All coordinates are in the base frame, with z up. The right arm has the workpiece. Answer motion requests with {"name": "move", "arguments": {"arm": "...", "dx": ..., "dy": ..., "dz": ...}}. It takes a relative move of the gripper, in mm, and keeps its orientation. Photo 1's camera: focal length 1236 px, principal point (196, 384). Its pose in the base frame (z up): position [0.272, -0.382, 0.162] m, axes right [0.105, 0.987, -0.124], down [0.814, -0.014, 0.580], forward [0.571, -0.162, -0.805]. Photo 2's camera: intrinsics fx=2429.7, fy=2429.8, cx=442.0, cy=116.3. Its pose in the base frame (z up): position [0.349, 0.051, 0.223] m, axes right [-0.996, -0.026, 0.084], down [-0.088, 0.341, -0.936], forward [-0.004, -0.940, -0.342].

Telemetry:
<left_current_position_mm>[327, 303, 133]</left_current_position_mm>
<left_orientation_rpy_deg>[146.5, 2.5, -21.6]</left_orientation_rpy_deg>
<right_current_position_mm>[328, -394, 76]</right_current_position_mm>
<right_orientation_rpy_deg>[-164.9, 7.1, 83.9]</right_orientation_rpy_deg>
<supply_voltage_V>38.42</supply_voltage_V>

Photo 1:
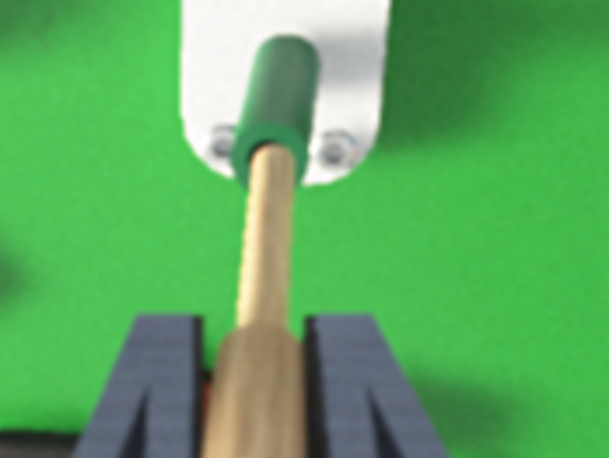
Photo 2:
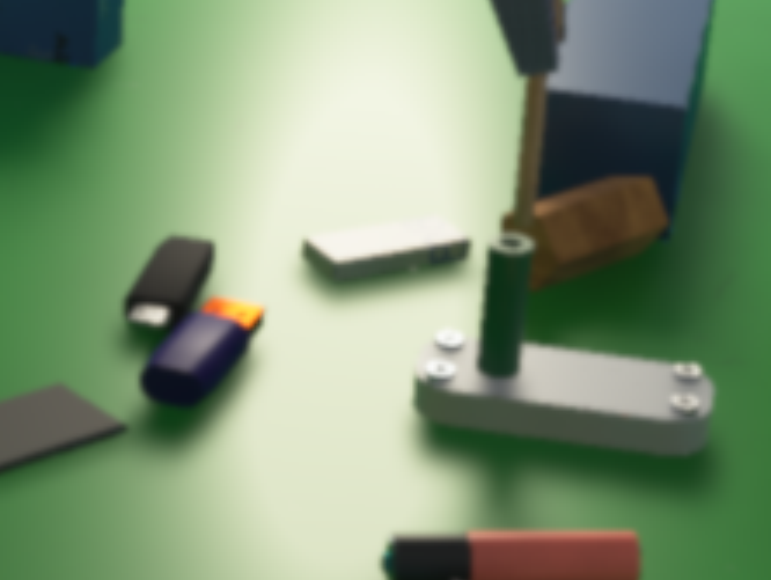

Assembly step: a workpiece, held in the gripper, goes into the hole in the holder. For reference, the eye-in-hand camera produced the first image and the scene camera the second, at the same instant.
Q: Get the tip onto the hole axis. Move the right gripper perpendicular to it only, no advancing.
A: {"name": "move", "arguments": {"arm": "right", "dx": 2, "dy": -1, "dz": 0}}
